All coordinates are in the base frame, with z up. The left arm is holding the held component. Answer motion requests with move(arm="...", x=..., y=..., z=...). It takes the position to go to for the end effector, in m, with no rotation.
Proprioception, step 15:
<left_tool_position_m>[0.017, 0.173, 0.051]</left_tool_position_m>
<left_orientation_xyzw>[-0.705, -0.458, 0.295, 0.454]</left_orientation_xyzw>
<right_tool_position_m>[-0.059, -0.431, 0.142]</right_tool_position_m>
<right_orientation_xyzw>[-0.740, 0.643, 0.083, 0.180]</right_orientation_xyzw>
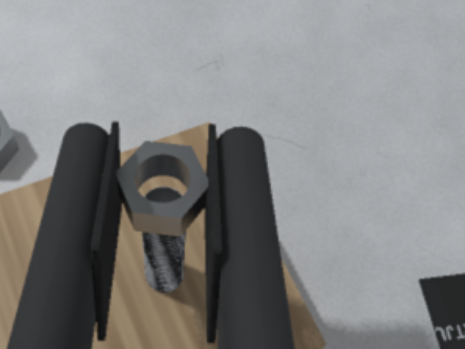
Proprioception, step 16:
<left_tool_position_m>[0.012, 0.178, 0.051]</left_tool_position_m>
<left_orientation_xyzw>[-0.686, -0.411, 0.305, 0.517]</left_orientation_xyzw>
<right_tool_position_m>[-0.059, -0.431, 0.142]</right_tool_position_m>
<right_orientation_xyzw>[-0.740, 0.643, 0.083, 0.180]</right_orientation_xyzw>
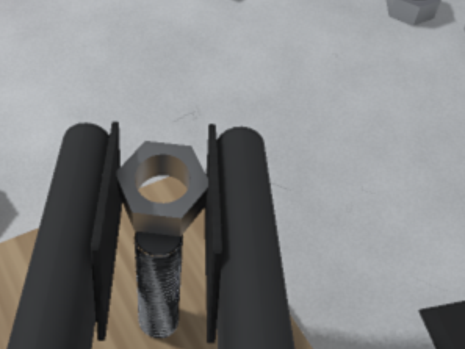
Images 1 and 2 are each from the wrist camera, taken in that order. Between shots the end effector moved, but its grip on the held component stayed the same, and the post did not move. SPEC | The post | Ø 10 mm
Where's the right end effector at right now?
[-0.059, -0.431, 0.142]
